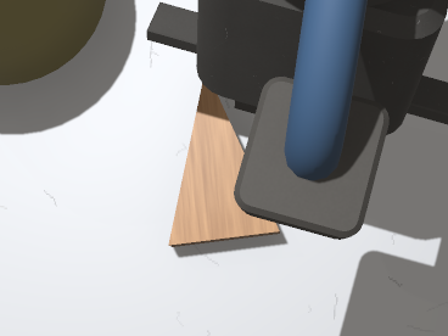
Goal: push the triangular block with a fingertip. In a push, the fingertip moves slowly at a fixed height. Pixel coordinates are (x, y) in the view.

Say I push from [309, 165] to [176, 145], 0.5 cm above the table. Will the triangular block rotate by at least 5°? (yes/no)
yes
